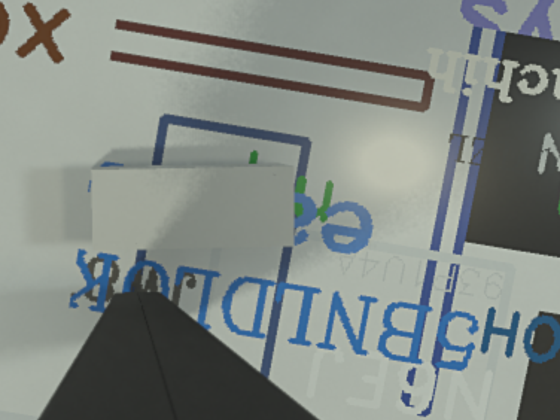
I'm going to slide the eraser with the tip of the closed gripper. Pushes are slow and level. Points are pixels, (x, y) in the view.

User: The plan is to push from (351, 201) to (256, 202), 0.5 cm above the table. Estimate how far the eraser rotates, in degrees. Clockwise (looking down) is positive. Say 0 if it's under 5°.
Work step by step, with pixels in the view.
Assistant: In the view, it goes mostly left.
The center of mass is at (189, 205).
The push's line passes through the center of mass.
Pushing left, through the center of mass, slides it with almost no turn.
Answer: 0
